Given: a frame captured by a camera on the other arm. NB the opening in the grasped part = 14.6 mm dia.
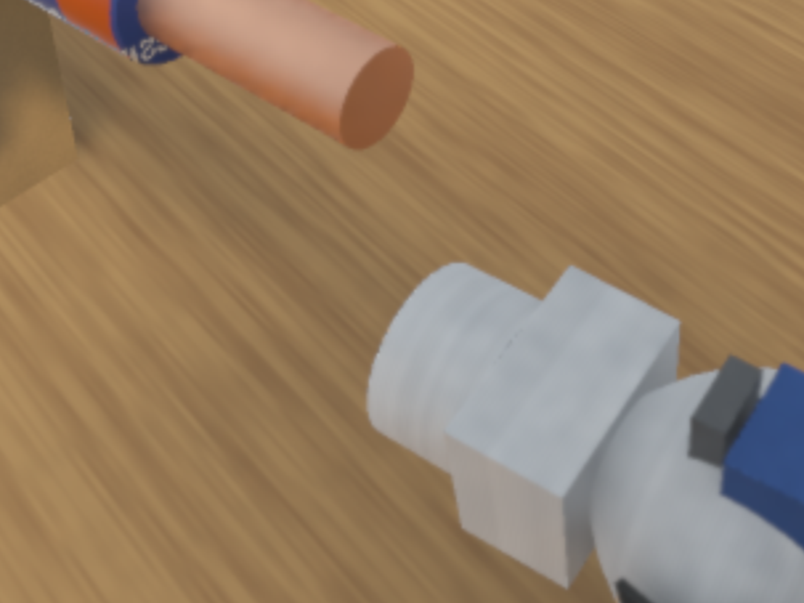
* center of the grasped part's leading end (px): (423, 346)
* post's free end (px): (377, 98)
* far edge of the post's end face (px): (400, 115)
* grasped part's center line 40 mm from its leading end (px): (763, 532)
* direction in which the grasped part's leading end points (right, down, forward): [-0.82, -0.35, 0.46]
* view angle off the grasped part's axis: 66 degrees
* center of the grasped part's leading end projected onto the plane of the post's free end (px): (286, 259)
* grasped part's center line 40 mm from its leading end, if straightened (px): (753, 556)
